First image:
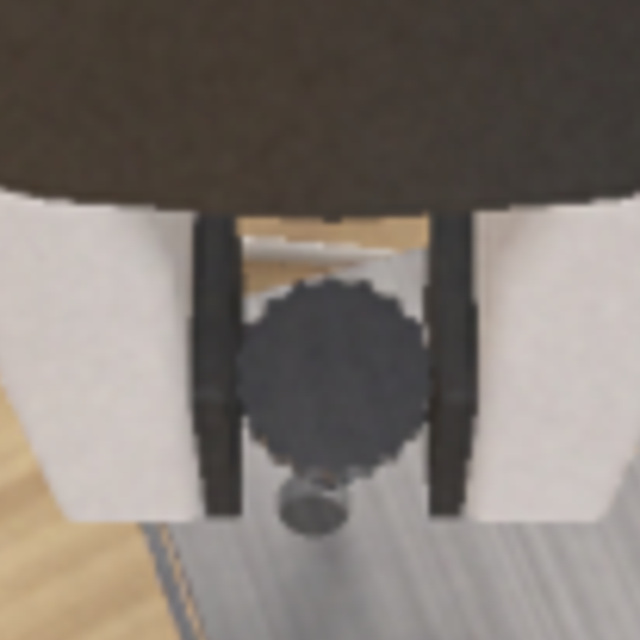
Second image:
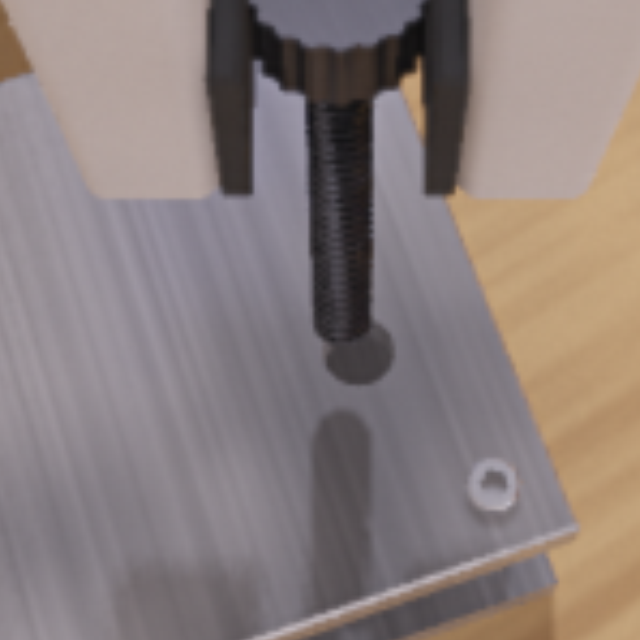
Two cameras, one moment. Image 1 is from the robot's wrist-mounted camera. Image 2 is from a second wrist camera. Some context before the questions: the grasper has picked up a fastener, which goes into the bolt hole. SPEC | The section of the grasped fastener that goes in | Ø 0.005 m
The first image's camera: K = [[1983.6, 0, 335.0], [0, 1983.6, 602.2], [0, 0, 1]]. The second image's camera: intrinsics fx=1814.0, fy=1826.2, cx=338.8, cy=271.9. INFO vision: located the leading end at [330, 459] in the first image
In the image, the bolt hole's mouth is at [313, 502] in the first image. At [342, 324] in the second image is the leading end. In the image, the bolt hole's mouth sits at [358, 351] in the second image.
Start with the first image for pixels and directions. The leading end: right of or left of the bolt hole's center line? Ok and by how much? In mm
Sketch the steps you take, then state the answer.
Leading end at [330, 459], bolt hole at [313, 502]
Gap along the axis ≈ 7.2 mm
Pushed straight in, it lands at [328, 500]
Its miss has a component of 14.5 px right
Scale that way ≈ 12.44 px/mm
Offset = 14.5 / 12.44 = 1.2 mm
So: right, 1.2 mm

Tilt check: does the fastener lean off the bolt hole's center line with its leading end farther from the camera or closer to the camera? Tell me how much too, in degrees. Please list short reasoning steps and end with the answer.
If it were straight, the fastener would be seen about 27° from end-on
It's seen about 8° from end-on
Its rear end leans 27 - 8 = 19° closer to the camera, so its leading end points farther from the camera
So: farther, 19°

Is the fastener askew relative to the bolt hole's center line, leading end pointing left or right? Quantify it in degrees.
0°

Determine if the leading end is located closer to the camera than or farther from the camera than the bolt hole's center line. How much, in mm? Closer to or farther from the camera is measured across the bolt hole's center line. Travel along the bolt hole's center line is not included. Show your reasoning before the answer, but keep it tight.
The first image: leading end at [330, 459], bolt hole at [313, 502]
The second image: leading end at [342, 324], bolt hole at [358, 351]
Let g be the gap along the axis, d the offset away from the first image's camera, and s the offset to the right in the first image
s ≈ 1.2 mm
In the first image it looks 3.4 mm out along the axis: 0.44 g + 0.9 d - 0.01 s = 3.4
In the second image it looks 2.2 mm out along the axis: 0.33 g - 0.94 d + 0.08 s = 2.2
Solving: g = 7.2 mm, d = 0.3 mm
So: farther, 0.3 mm
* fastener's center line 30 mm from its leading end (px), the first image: [333, 389]
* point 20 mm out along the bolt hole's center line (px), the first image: [318, 378]
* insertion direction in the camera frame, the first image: [-0.03, 0.39, 0.92]
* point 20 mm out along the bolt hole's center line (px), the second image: [353, 262]
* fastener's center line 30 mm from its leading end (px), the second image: [338, 45]
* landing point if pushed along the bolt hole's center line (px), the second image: [344, 353]

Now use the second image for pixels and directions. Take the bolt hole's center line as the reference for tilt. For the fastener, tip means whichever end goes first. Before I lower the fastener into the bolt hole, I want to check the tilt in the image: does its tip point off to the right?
No

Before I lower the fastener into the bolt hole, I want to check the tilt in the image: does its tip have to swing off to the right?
Yes
